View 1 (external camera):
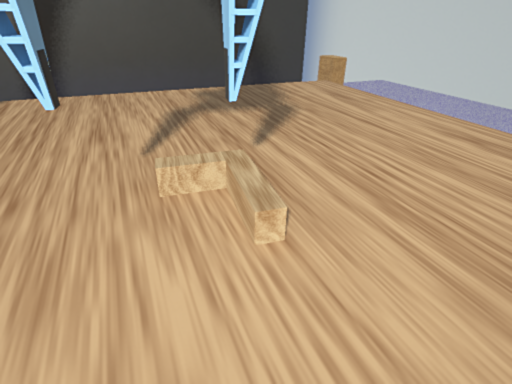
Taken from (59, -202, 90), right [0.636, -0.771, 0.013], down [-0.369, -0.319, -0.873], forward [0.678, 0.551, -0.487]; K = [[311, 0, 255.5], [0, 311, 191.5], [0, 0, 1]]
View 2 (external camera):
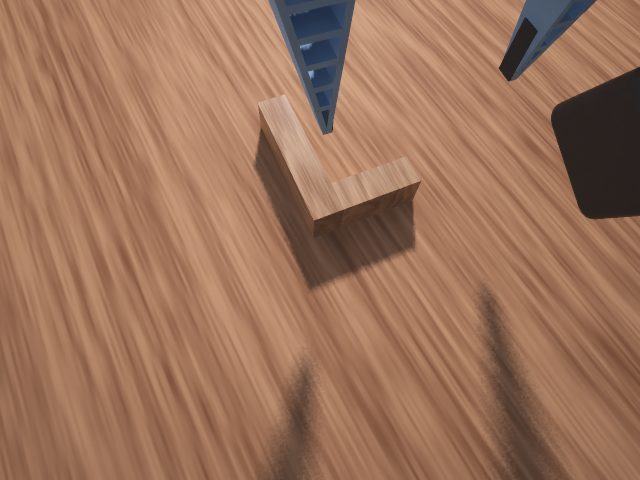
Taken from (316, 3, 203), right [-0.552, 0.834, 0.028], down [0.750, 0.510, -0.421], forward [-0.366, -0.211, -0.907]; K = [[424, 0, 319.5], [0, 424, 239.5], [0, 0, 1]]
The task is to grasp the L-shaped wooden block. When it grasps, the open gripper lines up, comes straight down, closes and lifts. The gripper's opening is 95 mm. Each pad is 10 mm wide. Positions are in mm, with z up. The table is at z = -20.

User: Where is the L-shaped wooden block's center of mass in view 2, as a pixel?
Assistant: (324, 173)
